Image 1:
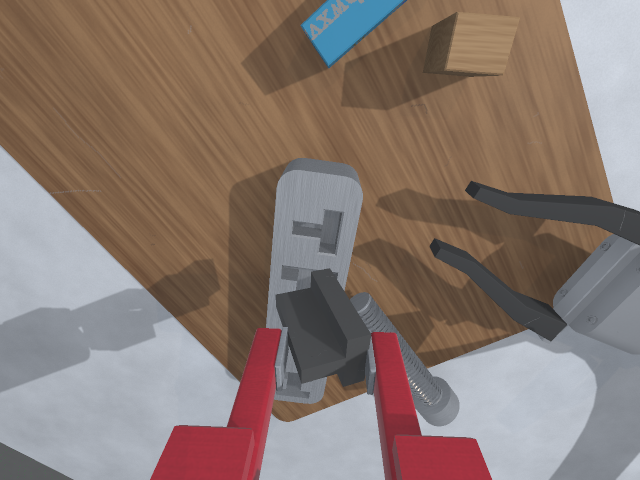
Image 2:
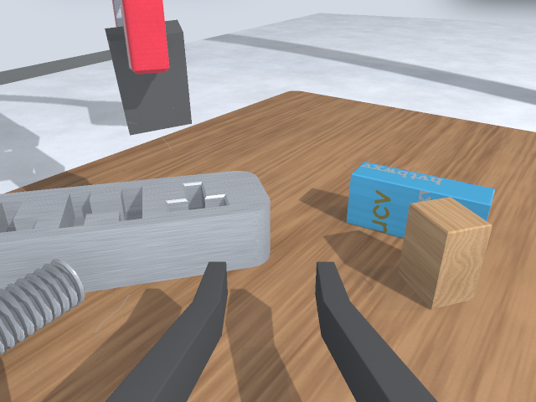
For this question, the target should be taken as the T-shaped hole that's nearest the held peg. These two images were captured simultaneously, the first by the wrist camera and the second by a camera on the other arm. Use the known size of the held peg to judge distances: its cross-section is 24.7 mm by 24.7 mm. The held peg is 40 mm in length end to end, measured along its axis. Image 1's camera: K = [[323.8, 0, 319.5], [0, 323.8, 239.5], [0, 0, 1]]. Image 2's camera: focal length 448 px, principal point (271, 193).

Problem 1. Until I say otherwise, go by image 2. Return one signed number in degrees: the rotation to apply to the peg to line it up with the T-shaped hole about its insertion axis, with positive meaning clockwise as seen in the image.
6.8

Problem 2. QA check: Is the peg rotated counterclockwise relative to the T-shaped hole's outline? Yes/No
Yes

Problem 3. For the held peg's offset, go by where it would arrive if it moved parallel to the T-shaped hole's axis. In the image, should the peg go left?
No

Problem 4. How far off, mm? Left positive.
14 mm

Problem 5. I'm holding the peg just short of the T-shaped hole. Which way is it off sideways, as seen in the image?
Left.

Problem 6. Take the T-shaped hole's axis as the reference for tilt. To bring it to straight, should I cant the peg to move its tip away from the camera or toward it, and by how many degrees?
Tip toward the camera, 21.7°

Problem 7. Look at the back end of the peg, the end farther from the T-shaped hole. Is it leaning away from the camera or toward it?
Toward it
